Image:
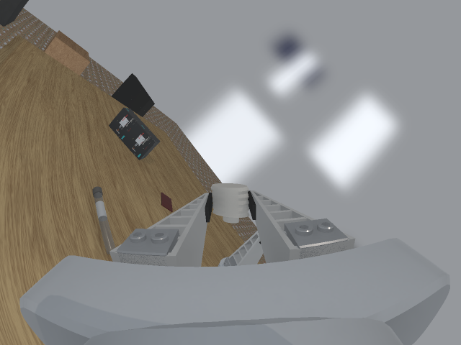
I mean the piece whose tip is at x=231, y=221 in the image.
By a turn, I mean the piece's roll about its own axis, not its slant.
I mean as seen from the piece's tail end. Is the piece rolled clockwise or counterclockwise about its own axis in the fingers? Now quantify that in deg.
Clockwise, 27°

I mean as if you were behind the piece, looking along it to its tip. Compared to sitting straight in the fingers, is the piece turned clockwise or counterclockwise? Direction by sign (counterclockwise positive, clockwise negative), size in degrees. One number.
-27

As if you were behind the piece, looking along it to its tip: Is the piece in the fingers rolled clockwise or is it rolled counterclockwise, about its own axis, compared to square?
Clockwise

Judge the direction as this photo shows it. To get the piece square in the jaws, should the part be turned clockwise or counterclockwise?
Counterclockwise
